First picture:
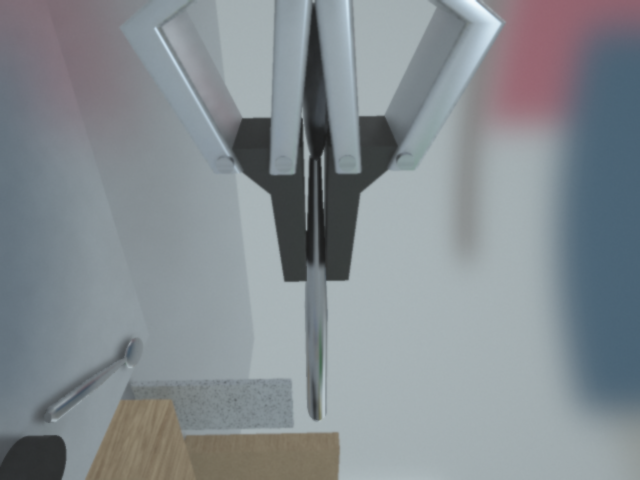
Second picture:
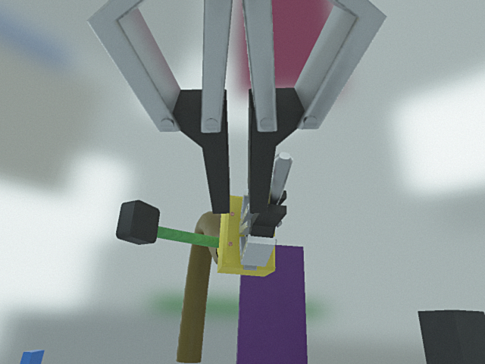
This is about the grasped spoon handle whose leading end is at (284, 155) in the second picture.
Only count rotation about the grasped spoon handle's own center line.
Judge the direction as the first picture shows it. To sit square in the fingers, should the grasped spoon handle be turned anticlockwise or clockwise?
Clockwise

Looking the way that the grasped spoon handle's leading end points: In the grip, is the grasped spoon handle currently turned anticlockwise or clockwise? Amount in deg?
Anticlockwise, 10.9°

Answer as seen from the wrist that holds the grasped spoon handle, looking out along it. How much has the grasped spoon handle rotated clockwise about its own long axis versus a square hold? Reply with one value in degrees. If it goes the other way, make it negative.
-10.9

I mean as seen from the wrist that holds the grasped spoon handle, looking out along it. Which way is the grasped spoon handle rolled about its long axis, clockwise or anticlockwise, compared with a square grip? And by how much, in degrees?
Anticlockwise, 10.9°
